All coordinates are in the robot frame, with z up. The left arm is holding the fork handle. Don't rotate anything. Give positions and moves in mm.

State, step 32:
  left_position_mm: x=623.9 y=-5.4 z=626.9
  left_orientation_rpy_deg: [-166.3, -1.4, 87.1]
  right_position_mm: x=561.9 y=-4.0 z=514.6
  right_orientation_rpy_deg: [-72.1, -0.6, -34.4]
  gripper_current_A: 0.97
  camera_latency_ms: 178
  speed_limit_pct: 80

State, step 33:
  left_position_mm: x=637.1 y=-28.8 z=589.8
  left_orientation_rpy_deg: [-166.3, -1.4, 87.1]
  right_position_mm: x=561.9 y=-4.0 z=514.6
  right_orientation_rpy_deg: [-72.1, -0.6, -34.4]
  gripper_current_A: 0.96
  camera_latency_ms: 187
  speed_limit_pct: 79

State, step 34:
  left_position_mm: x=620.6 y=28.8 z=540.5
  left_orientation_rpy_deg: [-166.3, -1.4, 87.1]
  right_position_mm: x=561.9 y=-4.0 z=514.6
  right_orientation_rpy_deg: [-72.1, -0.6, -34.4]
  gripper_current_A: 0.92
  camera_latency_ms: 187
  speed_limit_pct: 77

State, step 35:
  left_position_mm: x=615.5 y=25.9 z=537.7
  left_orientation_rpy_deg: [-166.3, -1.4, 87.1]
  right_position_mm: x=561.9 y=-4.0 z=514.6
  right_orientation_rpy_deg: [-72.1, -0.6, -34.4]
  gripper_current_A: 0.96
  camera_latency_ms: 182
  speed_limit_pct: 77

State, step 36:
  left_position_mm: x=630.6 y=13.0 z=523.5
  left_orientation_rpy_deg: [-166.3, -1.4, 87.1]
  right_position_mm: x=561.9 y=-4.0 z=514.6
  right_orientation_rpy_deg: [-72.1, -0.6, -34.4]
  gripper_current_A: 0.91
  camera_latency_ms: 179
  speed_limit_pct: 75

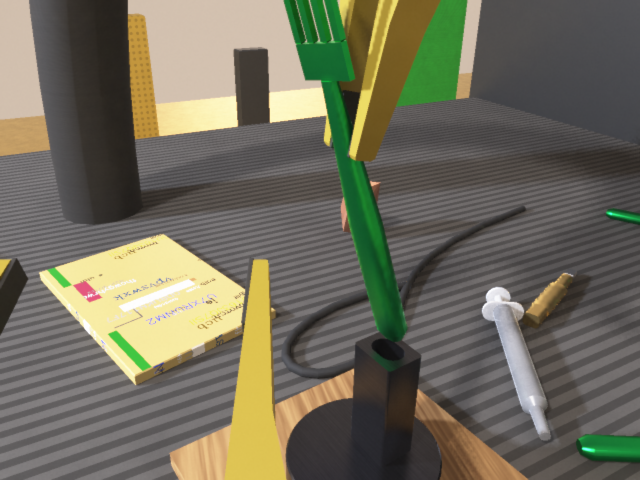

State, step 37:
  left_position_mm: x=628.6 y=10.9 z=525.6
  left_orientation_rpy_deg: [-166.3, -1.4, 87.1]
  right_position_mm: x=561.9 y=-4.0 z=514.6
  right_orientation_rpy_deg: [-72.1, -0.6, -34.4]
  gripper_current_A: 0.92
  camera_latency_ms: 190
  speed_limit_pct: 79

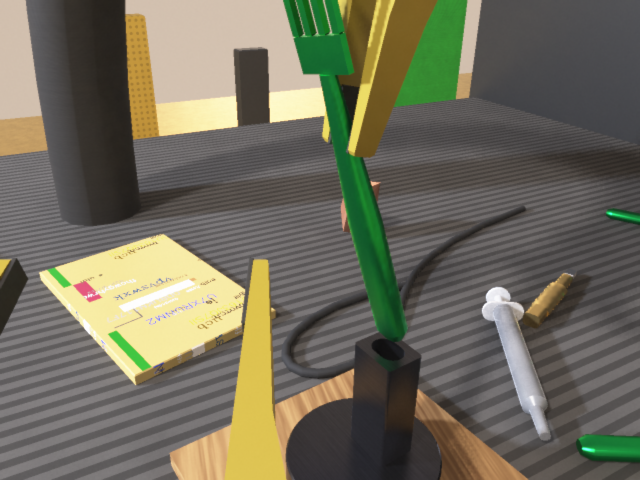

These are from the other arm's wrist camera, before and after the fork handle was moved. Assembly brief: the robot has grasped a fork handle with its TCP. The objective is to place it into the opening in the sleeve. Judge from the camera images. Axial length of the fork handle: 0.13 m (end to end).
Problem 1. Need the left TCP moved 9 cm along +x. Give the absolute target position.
x=718.6 y=10.9 z=525.6
